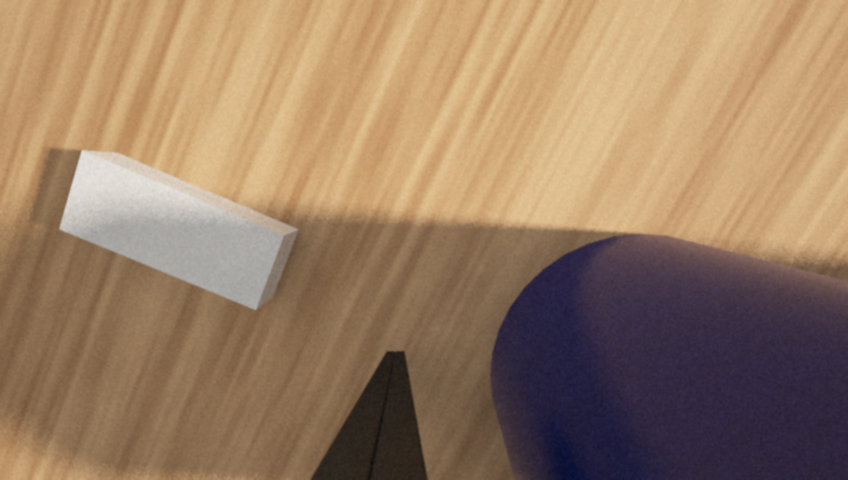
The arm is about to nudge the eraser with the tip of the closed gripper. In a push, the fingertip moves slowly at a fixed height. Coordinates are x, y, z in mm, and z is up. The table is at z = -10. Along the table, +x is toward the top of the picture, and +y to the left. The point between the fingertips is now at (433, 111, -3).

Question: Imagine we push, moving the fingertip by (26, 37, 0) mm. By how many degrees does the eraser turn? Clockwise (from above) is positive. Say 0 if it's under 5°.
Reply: 0
